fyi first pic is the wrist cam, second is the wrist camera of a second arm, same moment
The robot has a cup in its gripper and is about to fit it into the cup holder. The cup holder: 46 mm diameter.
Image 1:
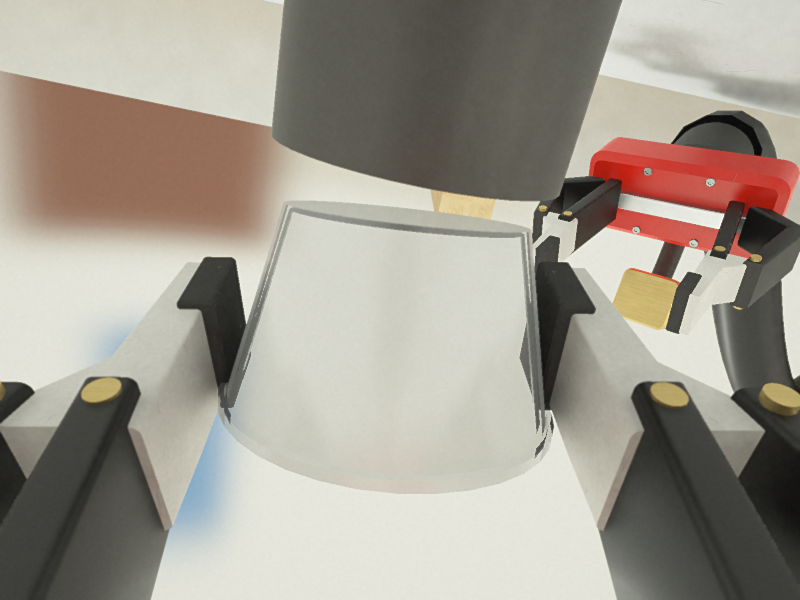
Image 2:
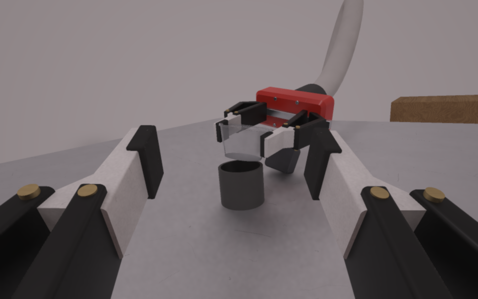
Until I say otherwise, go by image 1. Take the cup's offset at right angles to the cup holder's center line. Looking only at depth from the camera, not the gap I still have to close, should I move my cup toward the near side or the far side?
Toward the far side.
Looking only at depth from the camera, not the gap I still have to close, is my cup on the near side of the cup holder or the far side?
It's on the near side.
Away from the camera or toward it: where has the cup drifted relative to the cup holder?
Toward it
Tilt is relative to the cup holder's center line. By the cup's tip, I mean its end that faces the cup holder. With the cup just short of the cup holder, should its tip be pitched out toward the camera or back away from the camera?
Out toward the camera
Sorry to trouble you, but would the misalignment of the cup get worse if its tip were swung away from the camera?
Yes
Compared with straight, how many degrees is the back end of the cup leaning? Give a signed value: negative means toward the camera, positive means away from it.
-10°
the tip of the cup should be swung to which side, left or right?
right
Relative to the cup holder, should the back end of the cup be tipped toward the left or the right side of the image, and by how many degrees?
Toward the left side, 5 degrees
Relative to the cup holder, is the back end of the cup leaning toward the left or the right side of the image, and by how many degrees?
Toward the right side, 5 degrees
